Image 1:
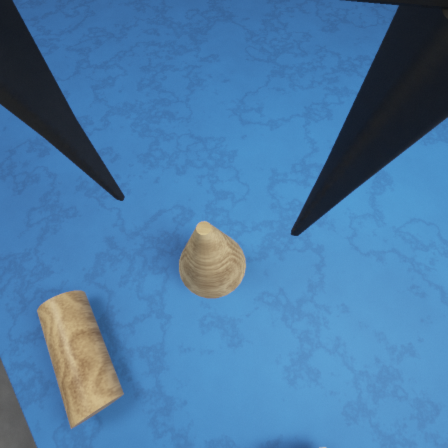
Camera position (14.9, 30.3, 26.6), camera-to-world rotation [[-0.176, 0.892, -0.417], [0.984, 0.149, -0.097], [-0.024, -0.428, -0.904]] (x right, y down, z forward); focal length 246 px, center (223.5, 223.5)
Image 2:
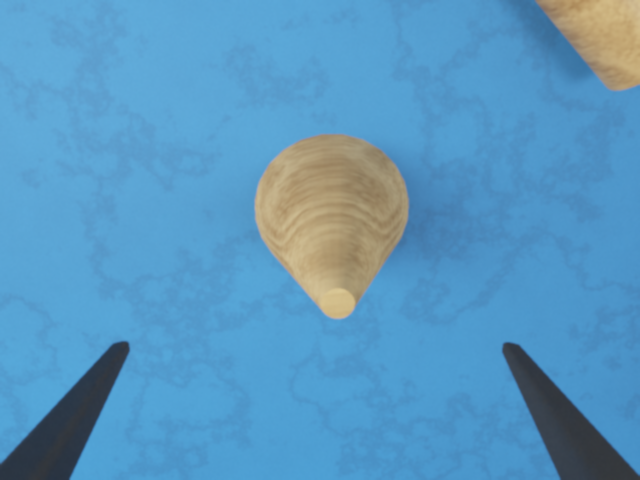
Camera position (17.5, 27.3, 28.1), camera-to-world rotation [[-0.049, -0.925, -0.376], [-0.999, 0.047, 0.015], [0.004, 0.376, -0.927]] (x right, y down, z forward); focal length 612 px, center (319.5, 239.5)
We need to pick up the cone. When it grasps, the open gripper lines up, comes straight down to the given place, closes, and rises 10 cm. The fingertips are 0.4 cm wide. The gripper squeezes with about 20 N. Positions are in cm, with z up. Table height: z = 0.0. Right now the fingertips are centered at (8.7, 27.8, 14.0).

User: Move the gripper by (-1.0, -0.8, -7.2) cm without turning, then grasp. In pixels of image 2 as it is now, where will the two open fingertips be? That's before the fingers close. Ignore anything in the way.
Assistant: (208, 266) and (469, 267)

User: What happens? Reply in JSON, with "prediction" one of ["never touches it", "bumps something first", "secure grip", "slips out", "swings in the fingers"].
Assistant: {"prediction": "secure grip"}
